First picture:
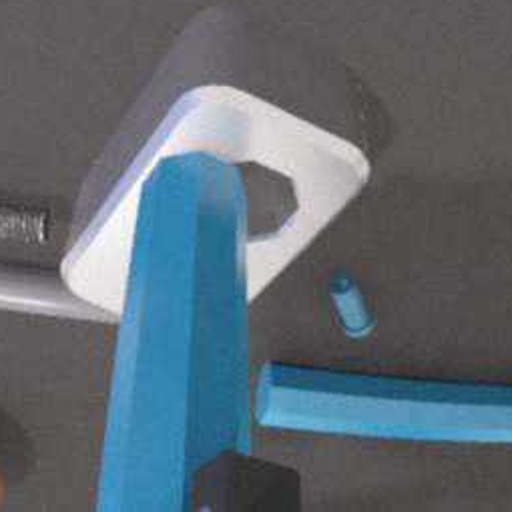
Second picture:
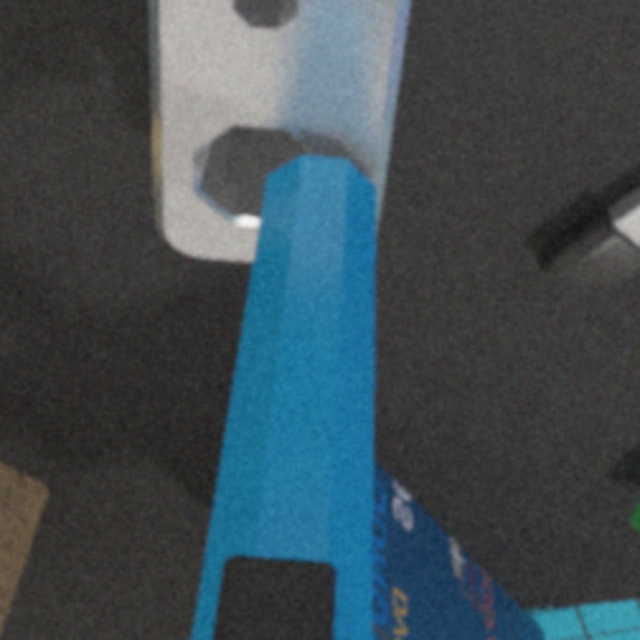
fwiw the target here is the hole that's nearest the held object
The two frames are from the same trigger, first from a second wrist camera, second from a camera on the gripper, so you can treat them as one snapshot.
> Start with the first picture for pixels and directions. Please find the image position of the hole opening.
[244, 204]
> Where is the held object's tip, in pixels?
[193, 191]
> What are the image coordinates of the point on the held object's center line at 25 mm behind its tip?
[186, 300]
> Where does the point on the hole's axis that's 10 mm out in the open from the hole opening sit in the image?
[242, 246]
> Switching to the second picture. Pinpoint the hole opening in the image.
[257, 177]
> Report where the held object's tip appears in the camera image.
[319, 196]
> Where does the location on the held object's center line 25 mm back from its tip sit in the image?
[307, 336]
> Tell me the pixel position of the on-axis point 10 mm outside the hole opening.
[248, 222]
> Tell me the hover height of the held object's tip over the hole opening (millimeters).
3 mm
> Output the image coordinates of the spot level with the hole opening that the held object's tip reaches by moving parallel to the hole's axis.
[320, 185]
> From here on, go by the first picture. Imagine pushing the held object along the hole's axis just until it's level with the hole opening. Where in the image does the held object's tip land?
[194, 180]
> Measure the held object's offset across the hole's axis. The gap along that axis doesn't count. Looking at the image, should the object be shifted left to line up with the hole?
No
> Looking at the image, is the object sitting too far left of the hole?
Yes
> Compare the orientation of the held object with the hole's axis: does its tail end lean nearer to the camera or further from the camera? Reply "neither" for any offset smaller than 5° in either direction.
neither
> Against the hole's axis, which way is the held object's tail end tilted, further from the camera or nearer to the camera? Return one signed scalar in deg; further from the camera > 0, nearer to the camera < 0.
-4
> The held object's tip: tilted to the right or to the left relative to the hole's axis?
left
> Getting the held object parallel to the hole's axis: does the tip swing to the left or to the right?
right
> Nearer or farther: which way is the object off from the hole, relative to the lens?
Nearer
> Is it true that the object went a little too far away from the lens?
No
